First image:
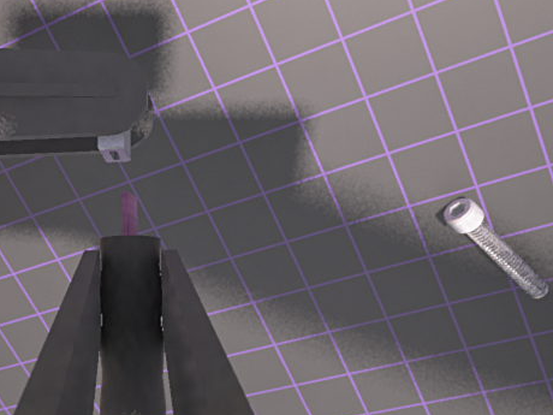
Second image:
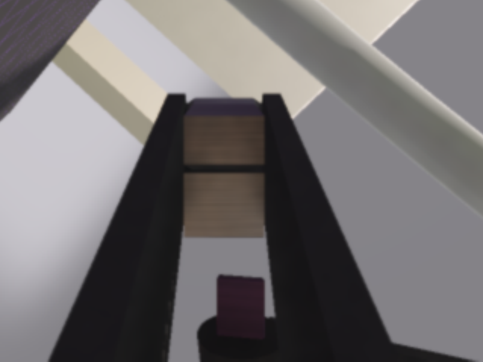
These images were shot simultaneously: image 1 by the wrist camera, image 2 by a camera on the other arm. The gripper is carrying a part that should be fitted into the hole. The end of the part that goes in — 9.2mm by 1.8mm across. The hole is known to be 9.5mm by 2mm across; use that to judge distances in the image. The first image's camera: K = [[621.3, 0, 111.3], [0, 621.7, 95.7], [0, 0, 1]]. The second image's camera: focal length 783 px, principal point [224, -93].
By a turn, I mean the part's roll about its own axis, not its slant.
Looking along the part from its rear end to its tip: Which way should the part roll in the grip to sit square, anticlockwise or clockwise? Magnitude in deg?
15° clockwise

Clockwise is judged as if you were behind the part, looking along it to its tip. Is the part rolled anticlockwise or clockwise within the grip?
Anticlockwise
